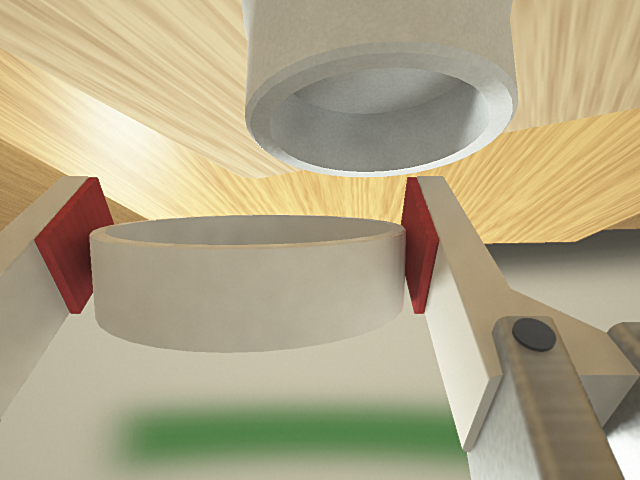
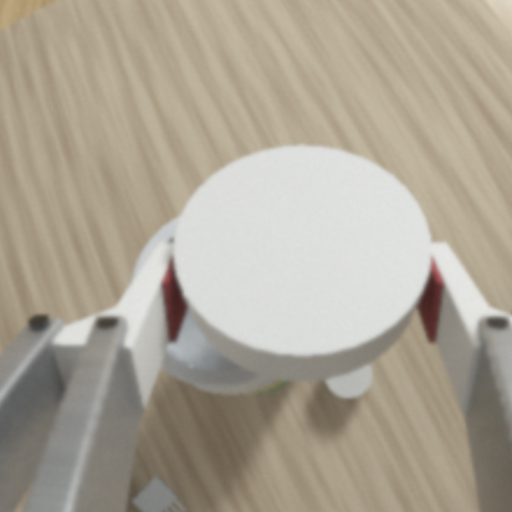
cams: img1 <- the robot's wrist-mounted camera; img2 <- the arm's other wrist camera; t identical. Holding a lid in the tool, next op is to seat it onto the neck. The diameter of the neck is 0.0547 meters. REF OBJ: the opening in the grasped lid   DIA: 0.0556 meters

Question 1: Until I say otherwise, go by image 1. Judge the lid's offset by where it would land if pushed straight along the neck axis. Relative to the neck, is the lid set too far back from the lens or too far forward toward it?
Too far back from the lens, 2.3 mm.

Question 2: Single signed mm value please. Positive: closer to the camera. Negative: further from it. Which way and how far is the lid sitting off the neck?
-2.3

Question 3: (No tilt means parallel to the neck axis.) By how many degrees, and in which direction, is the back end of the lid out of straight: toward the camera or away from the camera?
20°, away from the camera

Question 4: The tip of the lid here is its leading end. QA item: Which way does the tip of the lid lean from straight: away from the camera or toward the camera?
The tip leans 20° toward the camera.

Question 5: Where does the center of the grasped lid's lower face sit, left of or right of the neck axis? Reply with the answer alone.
Left

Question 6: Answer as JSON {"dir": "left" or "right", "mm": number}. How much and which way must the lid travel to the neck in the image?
{"dir": "right", "mm": 25.0}
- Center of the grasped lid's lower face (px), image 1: (255,225)
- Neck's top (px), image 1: (376,132)
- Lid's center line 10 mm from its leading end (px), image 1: (256,273)
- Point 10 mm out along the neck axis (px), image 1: (377,177)
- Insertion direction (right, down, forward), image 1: [0.00, -0.98, 0.22]
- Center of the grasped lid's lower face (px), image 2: (302,271)
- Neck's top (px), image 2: (216,293)
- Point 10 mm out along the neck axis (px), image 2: (211,287)
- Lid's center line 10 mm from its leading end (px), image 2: (302,248)
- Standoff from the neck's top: 19.6 mm
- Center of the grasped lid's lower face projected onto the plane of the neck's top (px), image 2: (302,286)
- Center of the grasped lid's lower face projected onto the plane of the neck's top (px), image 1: (258,137)
